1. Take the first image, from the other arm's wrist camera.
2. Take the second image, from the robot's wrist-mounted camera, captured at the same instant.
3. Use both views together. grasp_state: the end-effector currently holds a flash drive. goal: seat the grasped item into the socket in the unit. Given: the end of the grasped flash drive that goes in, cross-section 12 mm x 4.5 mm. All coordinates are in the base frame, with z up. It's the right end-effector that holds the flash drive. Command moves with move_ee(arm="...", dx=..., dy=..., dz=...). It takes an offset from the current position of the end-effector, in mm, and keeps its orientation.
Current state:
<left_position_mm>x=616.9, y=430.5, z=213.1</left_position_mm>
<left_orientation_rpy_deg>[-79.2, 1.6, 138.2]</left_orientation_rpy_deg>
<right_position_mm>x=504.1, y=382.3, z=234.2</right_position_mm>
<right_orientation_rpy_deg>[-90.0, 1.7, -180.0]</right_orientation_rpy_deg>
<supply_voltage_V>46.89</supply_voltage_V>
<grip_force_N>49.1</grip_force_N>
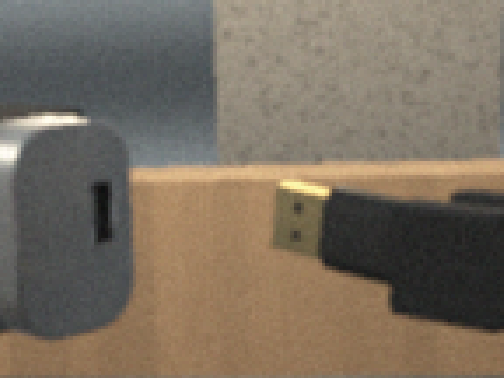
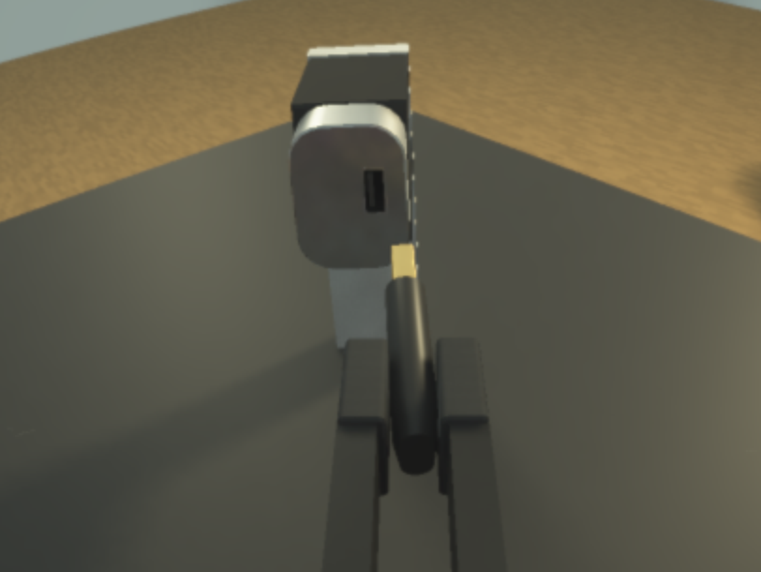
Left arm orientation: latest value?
[-79.2, 1.6, 138.2]

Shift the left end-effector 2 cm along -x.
move_ee(arm="left", dx=-20.0, dy=0.0, dz=0.0)
